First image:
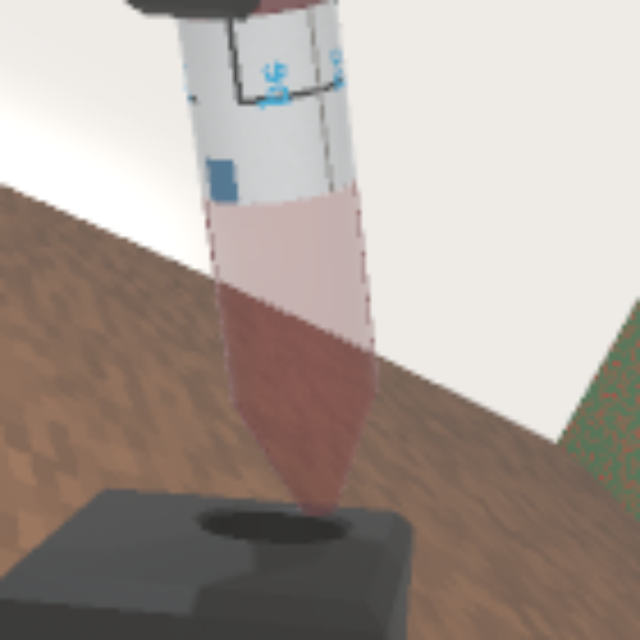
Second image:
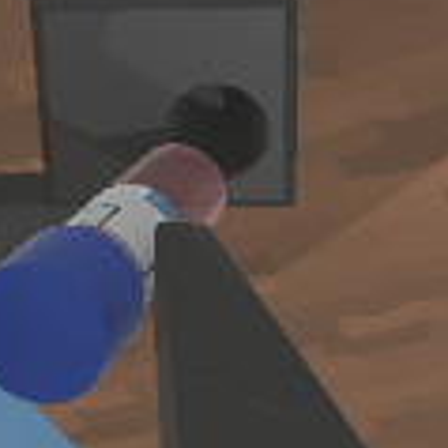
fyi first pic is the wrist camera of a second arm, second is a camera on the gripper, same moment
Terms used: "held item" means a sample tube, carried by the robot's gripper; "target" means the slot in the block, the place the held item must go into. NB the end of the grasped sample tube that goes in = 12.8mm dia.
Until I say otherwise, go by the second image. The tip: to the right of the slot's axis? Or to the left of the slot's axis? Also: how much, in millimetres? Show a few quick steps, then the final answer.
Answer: Tip at (202, 166), slot at (216, 132)
Gap along the axis ≈ 2.2 mm
Pushed straight in, it lands at (203, 160)
Its miss has a component of 11.7 px to the left
Scale that way ≈ 7.08 px/mm
Offset = 11.7 / 7.08 = 1.7 mm
So: 1.7 mm left
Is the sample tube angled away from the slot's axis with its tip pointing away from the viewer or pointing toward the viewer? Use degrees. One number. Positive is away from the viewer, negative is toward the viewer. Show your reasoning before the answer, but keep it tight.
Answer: Tip at (202, 166)
50 mm back along its center line: (75, 294)
If it were straight, that would be at (187, 356)
The difference has a component of 44.7 px toward the viewer
At about 7.92 px/mm, that's 44.7 / 7.92 = 5.6 mm
Its back end leans asin(5.6 / 50) = 6° that way, so its tip points away from the viewer
So: 6
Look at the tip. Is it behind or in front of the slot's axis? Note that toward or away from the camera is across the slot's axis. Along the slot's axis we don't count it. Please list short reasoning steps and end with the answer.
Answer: The second image: tip at (202, 166), slot at (216, 132)
The first image: tip at (318, 508), slot at (274, 523)
Let g be the gap along the axis, d the offset away from the second image's camera, and s the offset to the right in the second image
s ≈ -1.6 mm
In the second image it looks 4.8 mm out along the axis: 0.39 g + 0.92 d + 0.01 s = 4.8
In the first image it looks 1.5 mm out along the axis: 0.97 g - 0.05 d + 0.22 s = 1.5
Solving: g = 2.1 mm, d = 4.3 mm
So: behind
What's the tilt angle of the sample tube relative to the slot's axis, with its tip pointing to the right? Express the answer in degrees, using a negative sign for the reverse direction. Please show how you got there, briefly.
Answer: Tip at (202, 166)
50 mm back along its center line: (75, 294)
If it were straight, that would be at (187, 356)
The difference has a component of 115.8 px to the left
At about 9.24 px/mm, that's 115.8 / 9.24 = 12.5 mm
Its back end leans asin(12.5 / 50) = 14° that way, so its tip points to the right
So: 14
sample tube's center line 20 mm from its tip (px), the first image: (293, 298)
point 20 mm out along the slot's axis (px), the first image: (285, 306)
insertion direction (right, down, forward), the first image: [-0.04, 0.94, 0.32]
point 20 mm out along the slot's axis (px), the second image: (213, 193)
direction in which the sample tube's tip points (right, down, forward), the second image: [0.36, -0.34, 0.87]
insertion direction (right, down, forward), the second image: [0.12, -0.48, 0.87]
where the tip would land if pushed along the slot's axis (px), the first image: (317, 532)
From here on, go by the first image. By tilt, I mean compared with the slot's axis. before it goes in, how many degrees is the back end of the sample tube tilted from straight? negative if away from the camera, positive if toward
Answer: +13°
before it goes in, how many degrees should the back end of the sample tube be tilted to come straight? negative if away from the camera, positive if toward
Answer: -13°
